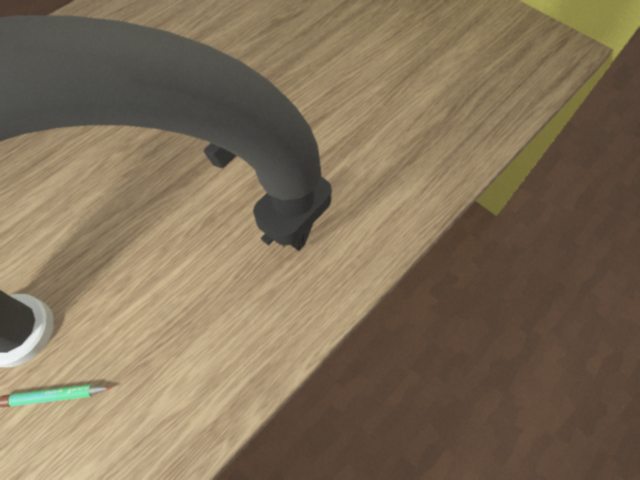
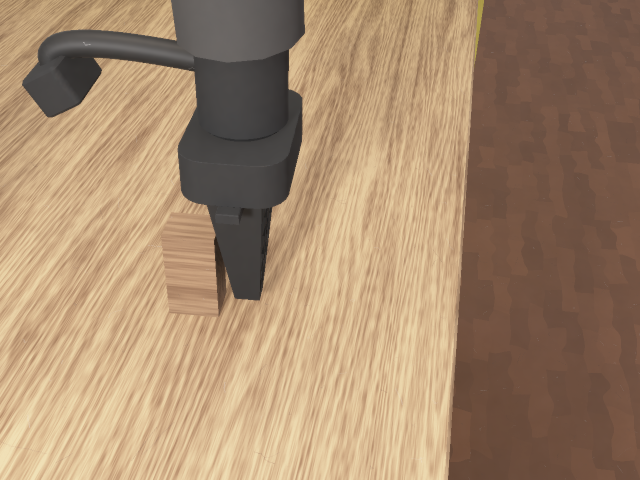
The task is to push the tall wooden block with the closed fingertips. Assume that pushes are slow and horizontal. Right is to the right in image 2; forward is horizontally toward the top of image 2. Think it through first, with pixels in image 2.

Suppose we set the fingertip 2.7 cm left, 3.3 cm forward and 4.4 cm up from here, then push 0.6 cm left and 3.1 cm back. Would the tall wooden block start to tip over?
Center of mass: (195, 265)
Path: (208, 205) to (191, 233)
The push is 5.5 cm up, and the edge of the base is 1.3 cm past the center of mass.
Tipping takes table friction over about 0.2, and most tables have more.
Answer: Yes.
